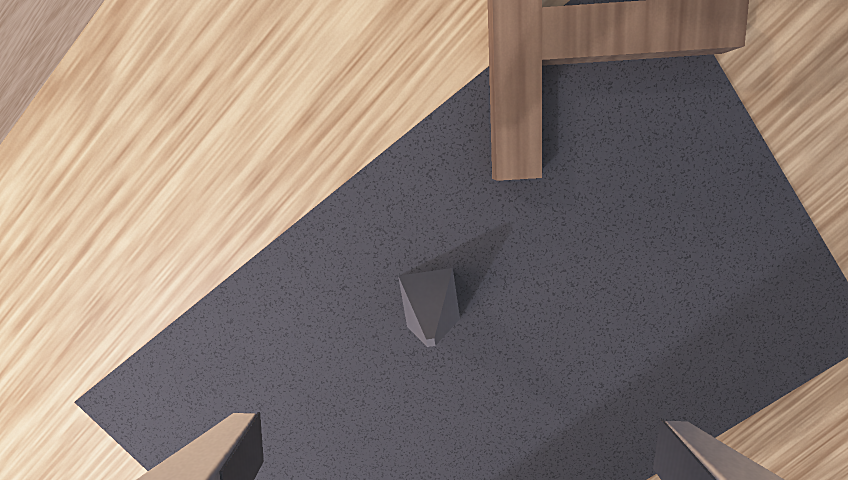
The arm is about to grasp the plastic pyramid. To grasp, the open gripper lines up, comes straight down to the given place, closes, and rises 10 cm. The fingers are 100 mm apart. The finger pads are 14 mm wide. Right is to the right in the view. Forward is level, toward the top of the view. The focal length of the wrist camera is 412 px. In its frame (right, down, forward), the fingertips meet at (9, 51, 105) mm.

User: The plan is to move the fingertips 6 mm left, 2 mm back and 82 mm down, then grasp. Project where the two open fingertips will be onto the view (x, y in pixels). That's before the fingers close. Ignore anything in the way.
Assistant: (319, 316) and (541, 320)

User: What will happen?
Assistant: It's held firmly, and lifts cleanly.

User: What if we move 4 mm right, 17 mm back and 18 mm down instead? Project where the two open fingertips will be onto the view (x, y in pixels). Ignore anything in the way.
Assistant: (303, 444) and (630, 450)

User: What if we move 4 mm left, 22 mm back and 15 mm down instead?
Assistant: (273, 467) and (605, 473)

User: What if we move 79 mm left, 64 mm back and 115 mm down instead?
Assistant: (211, 397) and (389, 401)

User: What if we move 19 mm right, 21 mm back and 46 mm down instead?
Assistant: (366, 402) and (633, 407)

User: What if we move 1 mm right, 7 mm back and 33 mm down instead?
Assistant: (304, 387) and (601, 392)

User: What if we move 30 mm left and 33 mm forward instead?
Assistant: (122, 315) and (545, 323)
